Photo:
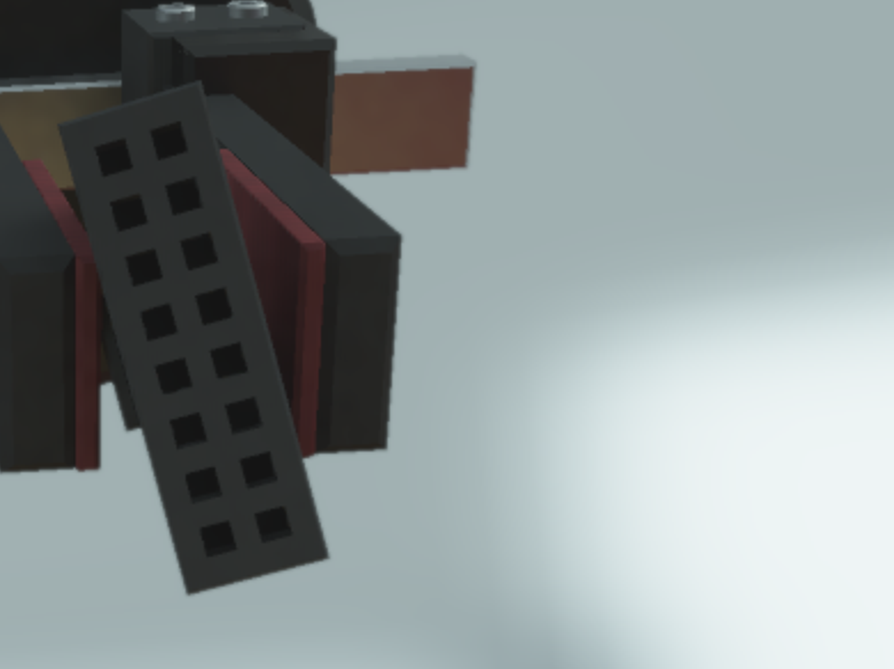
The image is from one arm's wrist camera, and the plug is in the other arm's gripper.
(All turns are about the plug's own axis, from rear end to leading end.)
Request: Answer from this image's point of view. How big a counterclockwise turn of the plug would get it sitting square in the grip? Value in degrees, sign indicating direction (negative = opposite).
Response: -12.6

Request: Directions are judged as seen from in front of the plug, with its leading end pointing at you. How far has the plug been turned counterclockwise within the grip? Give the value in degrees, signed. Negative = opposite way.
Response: +12.6
